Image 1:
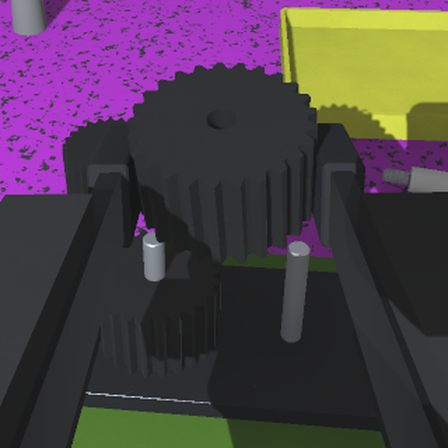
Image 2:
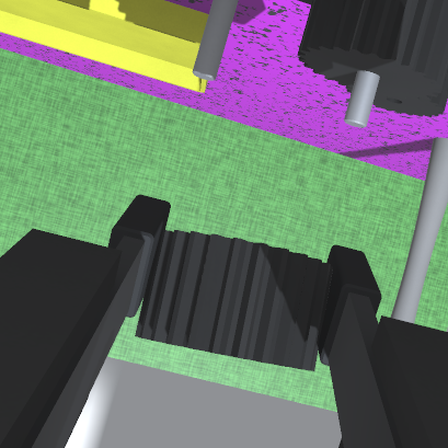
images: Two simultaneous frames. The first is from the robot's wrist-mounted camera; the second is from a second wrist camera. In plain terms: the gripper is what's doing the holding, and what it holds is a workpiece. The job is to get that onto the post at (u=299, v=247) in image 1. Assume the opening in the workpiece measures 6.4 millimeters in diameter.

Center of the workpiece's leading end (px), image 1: [227, 195]
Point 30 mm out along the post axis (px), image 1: [307, 160]
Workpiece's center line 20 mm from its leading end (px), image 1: [222, 127]
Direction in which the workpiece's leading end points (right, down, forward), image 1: [0.07, 0.76, 0.64]
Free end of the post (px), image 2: [203, 77]
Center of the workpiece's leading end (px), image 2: [245, 251]
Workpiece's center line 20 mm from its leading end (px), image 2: [227, 343]
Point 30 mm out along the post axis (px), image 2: [170, 191]
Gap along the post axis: 39.2 mm
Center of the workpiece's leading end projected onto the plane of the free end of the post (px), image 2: [294, 79]
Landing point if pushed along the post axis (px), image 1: [224, 317]

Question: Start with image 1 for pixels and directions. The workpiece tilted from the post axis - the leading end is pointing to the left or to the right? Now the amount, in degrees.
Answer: Right, 3.2°

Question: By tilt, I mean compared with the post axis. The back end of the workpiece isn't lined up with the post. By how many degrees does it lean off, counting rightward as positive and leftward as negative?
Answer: -3.2°

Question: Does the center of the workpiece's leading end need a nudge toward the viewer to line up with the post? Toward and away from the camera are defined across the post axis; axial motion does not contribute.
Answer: No

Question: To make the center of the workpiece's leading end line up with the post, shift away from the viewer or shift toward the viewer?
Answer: Away

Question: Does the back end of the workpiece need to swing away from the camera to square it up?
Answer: Yes

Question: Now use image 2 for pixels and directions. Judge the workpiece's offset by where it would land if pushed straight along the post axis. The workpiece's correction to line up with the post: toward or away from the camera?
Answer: Away

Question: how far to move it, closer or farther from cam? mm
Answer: farther, 25.7 mm
